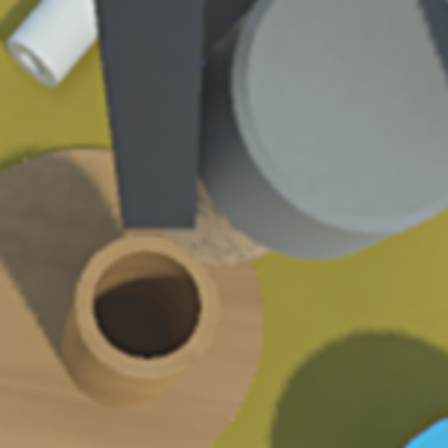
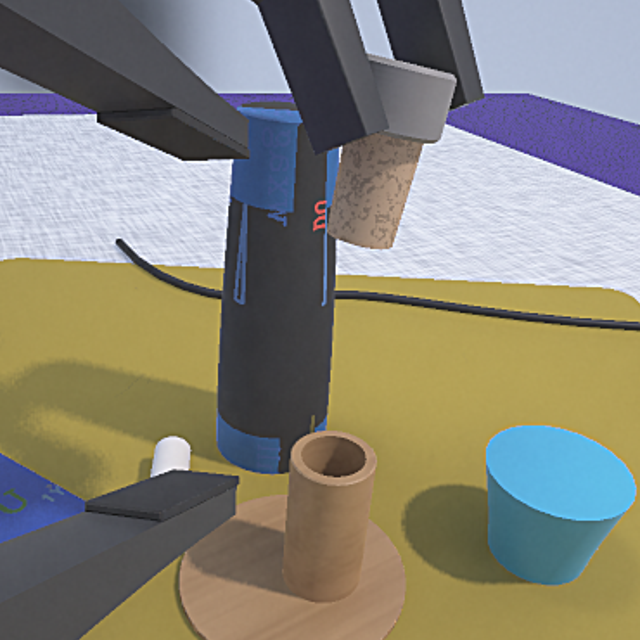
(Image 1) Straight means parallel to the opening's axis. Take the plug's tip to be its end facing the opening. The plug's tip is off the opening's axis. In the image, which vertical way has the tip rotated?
Up

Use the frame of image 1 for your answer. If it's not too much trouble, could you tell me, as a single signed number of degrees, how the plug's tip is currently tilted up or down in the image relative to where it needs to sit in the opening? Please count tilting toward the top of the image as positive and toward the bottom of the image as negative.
+1.9°

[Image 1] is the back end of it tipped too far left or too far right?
right

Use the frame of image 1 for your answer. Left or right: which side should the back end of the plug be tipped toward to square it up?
Left

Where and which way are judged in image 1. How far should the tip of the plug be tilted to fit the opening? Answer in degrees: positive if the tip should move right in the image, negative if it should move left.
+9.1°

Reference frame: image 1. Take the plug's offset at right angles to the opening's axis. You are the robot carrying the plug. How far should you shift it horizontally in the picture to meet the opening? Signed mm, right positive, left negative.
-1.6 mm
